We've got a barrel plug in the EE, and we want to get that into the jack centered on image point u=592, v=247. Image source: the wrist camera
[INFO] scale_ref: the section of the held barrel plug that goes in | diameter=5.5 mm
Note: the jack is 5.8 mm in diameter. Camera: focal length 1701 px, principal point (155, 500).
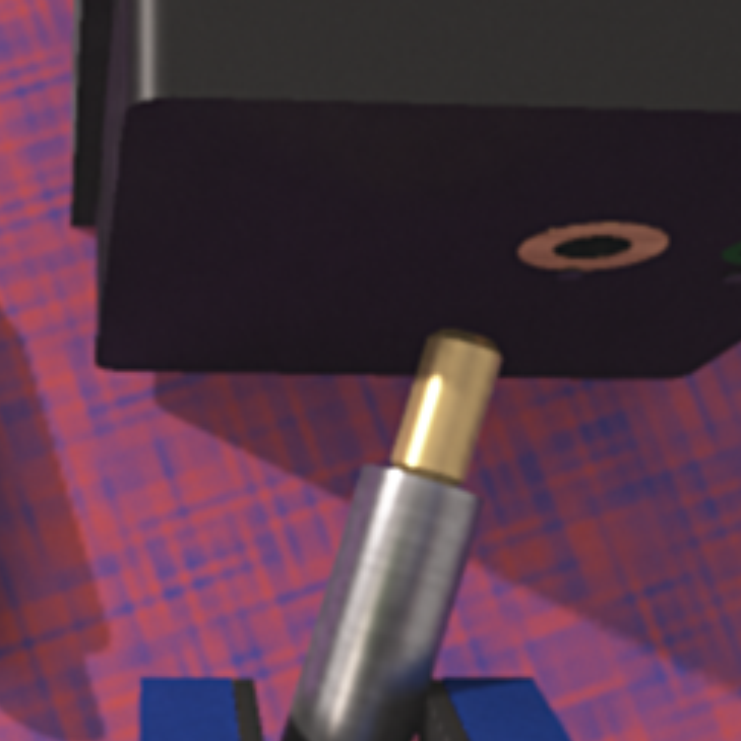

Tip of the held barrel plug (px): (468, 337)
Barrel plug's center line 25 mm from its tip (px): (368, 668)
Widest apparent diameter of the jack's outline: 81 px
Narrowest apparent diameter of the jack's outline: 24 px
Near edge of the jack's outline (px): (593, 234)
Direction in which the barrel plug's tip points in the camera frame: [0.29, -0.96, 0.01]
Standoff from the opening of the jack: 8 mm
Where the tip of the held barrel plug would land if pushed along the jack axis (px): (465, 237)
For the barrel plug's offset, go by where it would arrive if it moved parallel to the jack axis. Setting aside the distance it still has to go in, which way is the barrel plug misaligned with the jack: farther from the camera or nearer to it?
Nearer
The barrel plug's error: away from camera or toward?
Toward the camera.
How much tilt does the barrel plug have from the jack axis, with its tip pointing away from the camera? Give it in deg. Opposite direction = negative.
-5
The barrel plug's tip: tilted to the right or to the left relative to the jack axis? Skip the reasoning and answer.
Right
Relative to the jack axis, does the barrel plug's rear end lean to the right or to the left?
Left
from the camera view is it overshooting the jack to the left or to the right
to the left
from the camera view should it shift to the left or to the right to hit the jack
to the right
